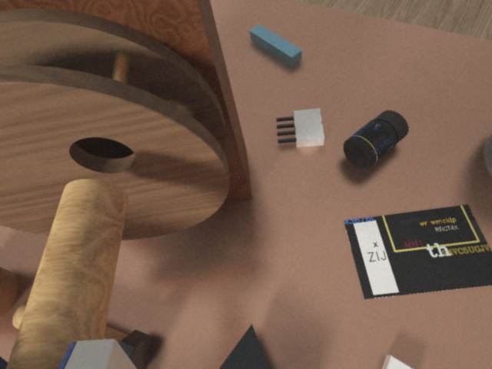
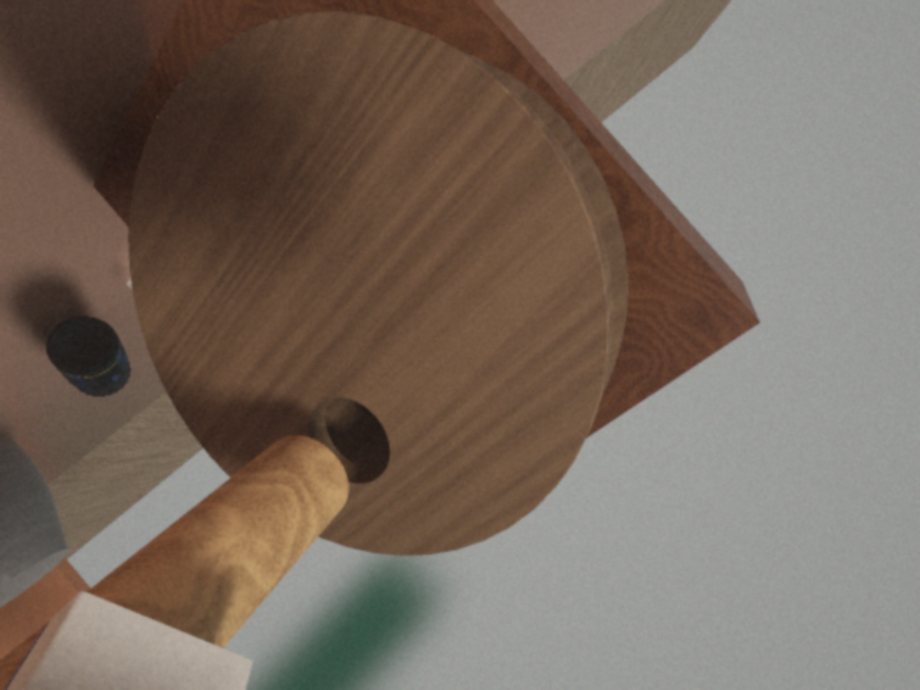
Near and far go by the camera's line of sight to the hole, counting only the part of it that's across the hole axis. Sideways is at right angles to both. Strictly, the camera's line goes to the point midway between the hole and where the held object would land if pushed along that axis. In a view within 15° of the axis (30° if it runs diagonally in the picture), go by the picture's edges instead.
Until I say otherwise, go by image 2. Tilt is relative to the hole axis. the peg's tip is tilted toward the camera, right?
no
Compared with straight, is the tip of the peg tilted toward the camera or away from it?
The tip is tilted 2° away from the camera.
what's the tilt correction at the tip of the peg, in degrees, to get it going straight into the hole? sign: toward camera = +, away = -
+2°
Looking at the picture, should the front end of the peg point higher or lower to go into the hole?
lower
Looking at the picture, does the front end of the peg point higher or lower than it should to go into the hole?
higher
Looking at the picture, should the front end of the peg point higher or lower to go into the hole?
lower
